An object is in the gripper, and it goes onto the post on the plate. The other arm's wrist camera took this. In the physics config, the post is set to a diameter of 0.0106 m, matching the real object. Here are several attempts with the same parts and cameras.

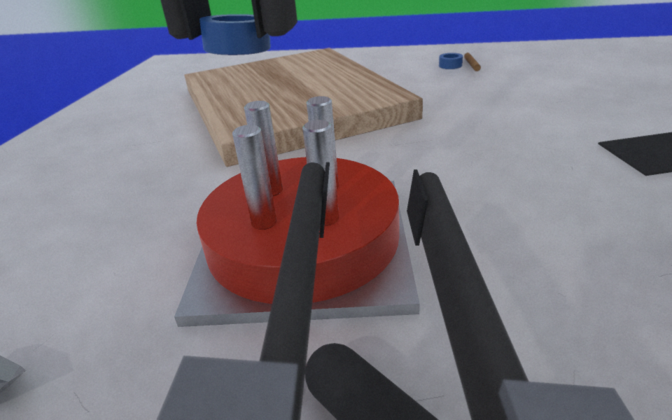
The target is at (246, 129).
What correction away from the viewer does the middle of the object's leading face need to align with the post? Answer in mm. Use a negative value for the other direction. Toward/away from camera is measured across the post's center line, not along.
4.0

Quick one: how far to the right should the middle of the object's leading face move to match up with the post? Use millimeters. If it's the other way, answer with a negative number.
-2.1

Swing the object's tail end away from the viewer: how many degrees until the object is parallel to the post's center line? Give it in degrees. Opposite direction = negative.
-3

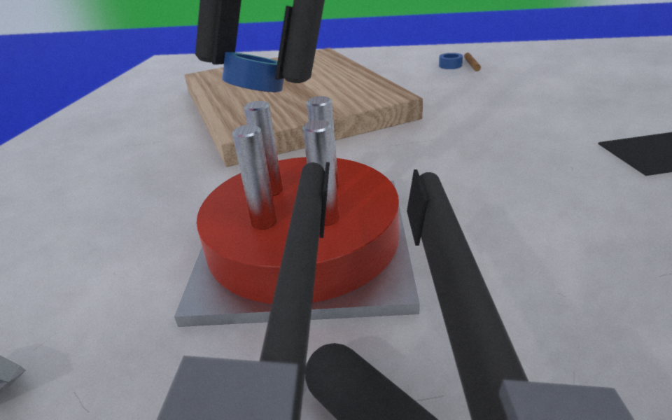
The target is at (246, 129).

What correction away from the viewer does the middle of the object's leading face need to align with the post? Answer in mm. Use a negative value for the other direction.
-4.9

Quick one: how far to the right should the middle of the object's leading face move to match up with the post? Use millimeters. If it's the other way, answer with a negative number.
-5.1

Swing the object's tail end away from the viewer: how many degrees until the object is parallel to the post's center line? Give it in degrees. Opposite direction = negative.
-8

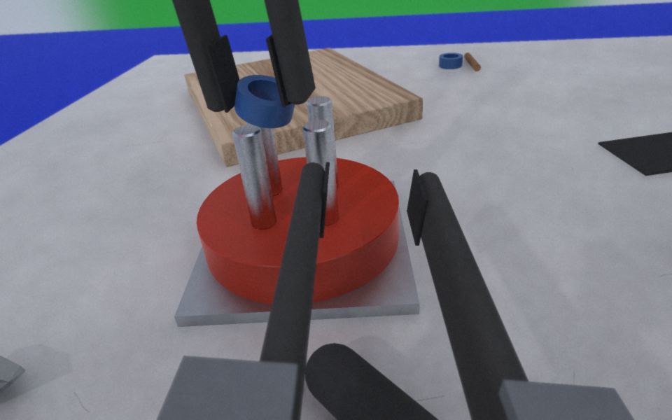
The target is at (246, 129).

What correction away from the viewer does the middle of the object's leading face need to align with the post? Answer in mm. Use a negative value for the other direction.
-4.8

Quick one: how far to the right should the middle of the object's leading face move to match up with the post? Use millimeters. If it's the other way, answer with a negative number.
-7.4

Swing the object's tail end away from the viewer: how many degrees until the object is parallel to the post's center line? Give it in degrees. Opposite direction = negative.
13

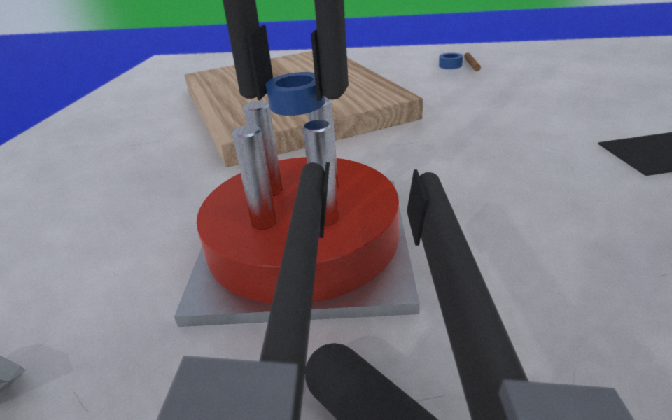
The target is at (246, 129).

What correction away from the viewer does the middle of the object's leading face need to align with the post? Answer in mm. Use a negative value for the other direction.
-9.3

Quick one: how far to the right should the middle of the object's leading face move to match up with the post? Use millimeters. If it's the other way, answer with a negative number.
-20.4

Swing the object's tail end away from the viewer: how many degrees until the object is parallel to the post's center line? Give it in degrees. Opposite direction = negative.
0

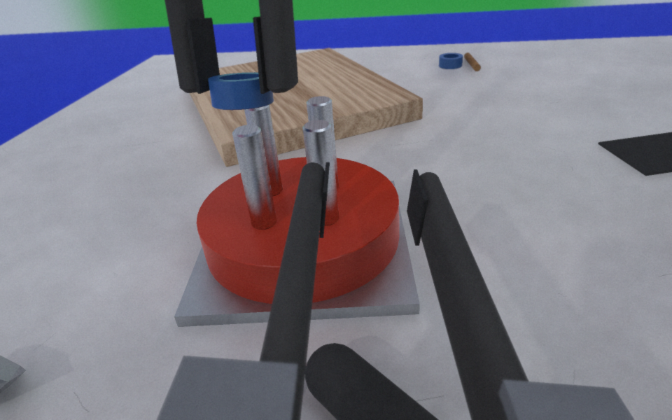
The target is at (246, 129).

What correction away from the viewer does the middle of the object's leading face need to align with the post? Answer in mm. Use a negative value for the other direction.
1.1

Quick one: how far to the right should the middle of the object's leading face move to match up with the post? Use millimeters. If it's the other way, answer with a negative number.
-0.6

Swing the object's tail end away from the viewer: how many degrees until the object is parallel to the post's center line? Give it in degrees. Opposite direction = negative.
-8

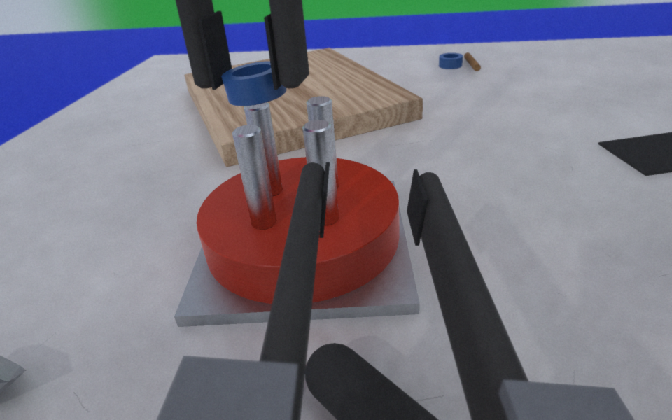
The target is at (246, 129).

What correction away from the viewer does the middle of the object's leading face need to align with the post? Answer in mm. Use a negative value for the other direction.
-4.4

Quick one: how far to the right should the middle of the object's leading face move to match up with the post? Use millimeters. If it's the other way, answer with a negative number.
-6.3

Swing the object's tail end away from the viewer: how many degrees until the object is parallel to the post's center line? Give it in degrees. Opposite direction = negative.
-2

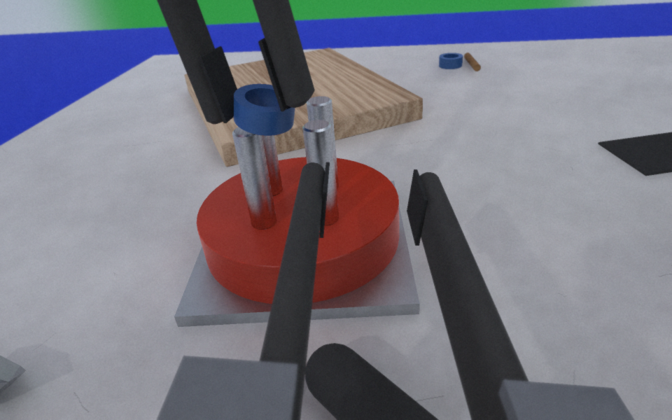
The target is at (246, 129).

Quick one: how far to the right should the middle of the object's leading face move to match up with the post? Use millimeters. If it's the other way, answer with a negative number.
-6.8

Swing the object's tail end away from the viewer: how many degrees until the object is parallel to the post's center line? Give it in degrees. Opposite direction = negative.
9

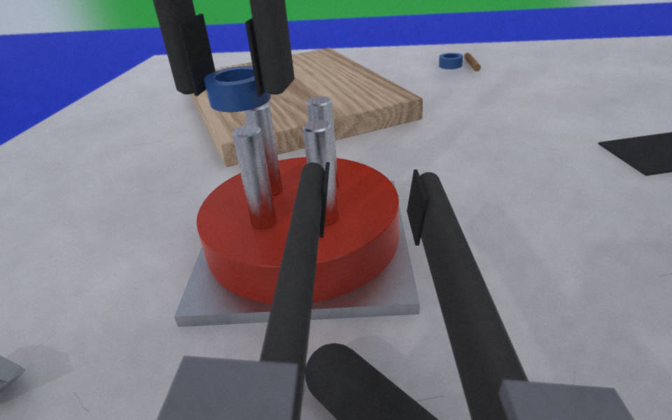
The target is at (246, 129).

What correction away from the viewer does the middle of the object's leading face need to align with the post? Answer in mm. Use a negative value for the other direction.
0.0

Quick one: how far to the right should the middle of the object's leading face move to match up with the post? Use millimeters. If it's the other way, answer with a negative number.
0.0

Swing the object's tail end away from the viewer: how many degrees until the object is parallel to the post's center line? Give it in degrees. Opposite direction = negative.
0
